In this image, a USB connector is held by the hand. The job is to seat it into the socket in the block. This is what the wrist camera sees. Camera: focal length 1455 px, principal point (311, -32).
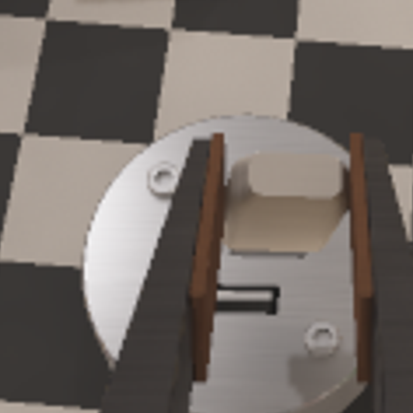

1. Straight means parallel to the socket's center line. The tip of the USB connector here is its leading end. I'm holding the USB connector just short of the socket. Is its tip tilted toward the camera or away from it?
Away from the camera.

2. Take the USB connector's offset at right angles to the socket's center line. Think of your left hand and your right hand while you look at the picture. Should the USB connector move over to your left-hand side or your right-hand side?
It should move over to the left-hand side.

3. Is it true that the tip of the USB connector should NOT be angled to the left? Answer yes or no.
yes

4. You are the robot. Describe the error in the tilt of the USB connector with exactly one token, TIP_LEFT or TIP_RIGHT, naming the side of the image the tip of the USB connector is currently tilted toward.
TIP_LEFT

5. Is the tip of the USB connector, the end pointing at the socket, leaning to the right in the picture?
No
